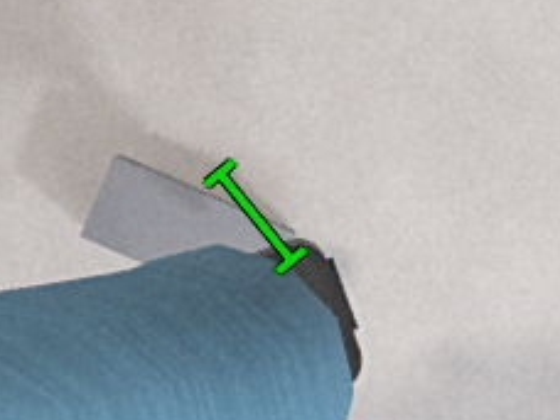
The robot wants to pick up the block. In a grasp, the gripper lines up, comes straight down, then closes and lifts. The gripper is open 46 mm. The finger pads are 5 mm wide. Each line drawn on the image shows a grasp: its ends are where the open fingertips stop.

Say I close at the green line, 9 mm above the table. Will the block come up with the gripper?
No.
